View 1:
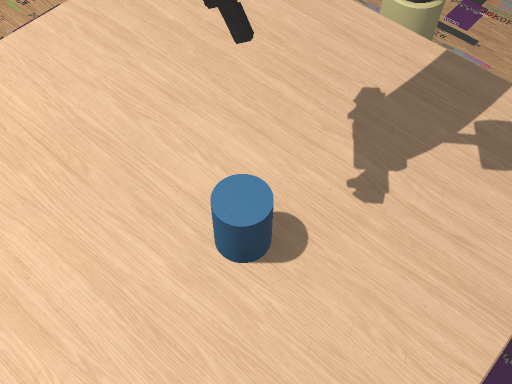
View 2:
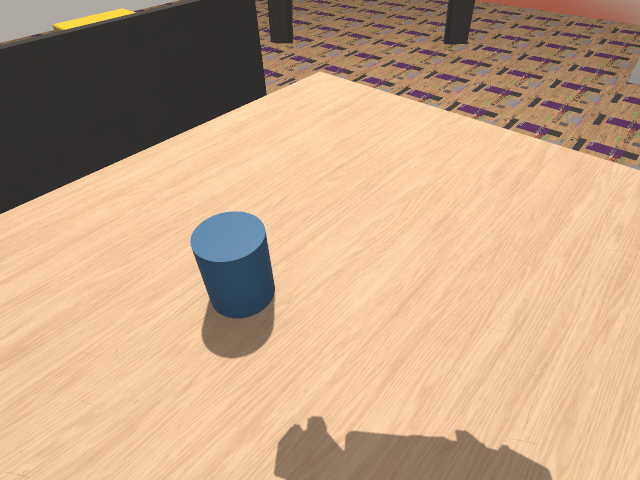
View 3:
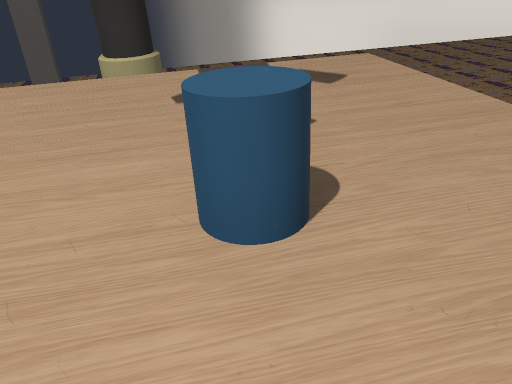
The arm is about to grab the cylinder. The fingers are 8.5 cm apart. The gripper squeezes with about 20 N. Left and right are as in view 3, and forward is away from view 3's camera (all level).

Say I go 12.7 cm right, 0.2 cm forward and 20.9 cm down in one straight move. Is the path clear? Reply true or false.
true
